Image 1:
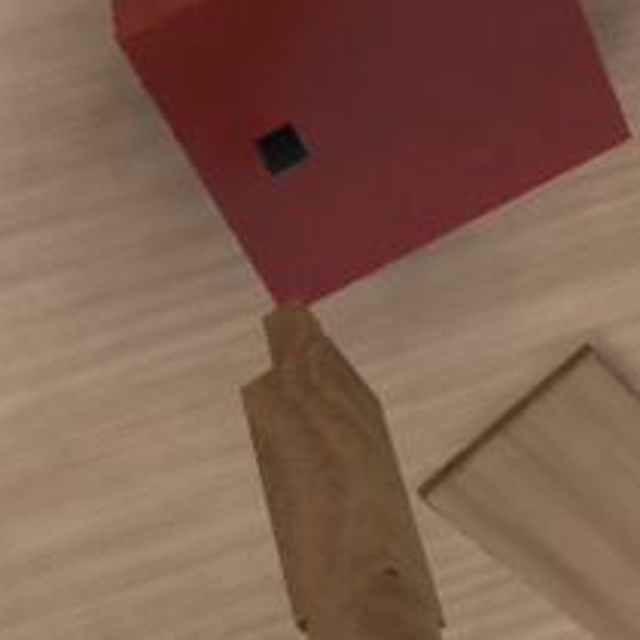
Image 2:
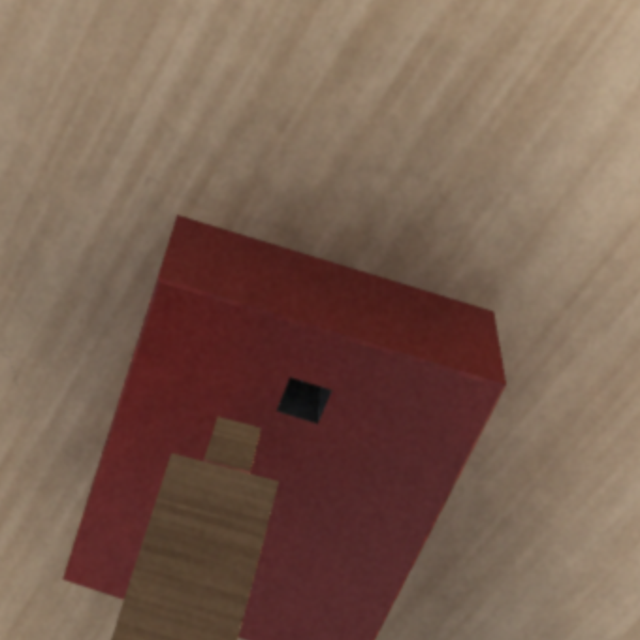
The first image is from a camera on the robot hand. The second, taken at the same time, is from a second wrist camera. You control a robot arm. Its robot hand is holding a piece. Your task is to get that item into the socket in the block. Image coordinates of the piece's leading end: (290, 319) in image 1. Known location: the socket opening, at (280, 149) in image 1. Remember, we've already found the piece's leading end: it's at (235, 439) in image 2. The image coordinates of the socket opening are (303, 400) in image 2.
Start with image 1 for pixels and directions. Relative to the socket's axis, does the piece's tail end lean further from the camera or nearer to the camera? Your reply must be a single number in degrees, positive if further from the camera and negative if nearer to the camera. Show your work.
Leading end at (290, 319)
30 mm back along its center line: (357, 567)
If it were straight, that would be at (358, 539)
The difference has a component of 27.4 px further from the camera
At about 11.25 px/mm, that's 27.4 / 11.25 = 2.4 mm
Its tail end leans asin(2.4 / 30) = 5° that way, so its leading end points nearer to the camera
Answer: 5
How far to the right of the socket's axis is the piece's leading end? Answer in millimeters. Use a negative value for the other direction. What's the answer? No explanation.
-4.3
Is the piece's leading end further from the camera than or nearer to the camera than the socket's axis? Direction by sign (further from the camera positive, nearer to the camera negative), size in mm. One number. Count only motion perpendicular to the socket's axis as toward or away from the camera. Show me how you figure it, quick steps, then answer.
Image 1: leading end at (290, 319), socket at (280, 149)
Image 2: leading end at (235, 439), socket at (303, 400)
Let g be the gap along the axis, d the offset away from image 1's camera, and s the offset to the right in image 1
s ≈ -4.3 mm
In image 1 it looks 14.4 mm out along the axis: 0.4 g + 0.92 d + 0.04 s = 14.4
In image 2 it looks 3.9 mm out along the axis: 0.55 g - 0.35 d + 0.76 s = 3.9
Solving: g = 18.1 mm, d = 8.0 mm
Answer: 8.0
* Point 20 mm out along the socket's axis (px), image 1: (315, 237)
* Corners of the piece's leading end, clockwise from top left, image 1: (261, 316), (297, 294), (319, 322), (284, 343)
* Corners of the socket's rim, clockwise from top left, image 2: (290, 377), (331, 390), (317, 423), (276, 410)
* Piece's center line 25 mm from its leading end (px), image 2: (180, 625)
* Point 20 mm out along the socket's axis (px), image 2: (293, 526)
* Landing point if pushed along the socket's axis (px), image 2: (252, 334)
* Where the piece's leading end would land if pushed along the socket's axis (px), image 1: (263, 231)
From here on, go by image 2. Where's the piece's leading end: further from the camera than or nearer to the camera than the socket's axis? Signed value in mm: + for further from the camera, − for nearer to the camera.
-6.9
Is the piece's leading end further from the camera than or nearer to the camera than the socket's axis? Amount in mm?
Nearer, 6.9 mm
